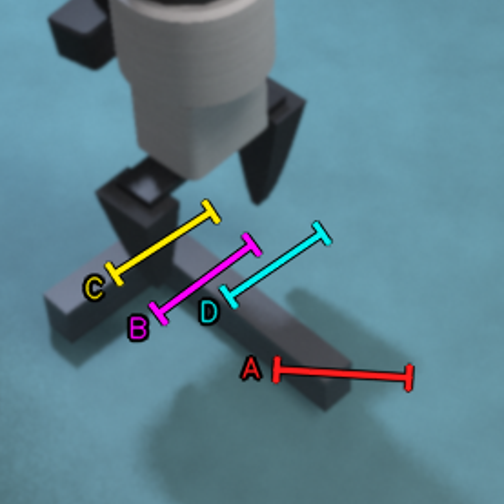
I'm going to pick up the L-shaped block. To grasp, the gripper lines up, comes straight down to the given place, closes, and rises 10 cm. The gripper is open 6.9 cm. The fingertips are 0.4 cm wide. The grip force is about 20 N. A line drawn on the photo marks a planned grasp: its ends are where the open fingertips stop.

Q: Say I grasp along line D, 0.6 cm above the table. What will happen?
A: A finger hits the L-shaped block on the way in.
